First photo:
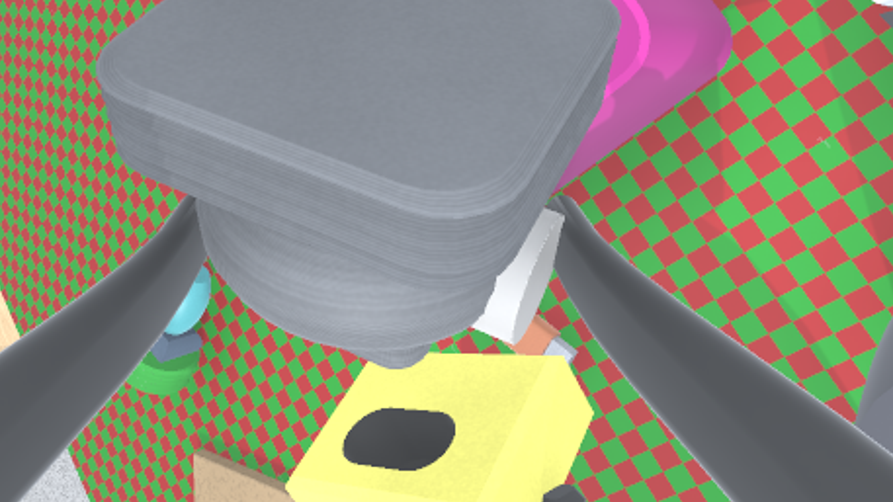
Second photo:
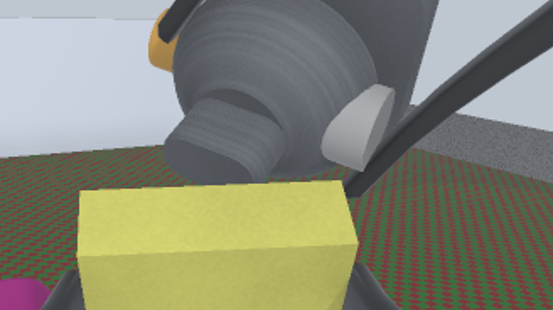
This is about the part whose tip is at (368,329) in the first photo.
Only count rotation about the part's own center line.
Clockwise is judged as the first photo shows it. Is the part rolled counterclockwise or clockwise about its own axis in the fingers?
Clockwise
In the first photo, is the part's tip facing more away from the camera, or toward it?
Away
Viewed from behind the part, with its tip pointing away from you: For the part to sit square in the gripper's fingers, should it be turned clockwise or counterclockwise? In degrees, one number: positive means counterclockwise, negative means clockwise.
+28
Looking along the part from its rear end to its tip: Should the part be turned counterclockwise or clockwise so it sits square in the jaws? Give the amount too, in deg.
28° counterclockwise
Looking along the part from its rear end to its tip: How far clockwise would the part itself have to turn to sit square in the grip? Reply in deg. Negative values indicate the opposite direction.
-28
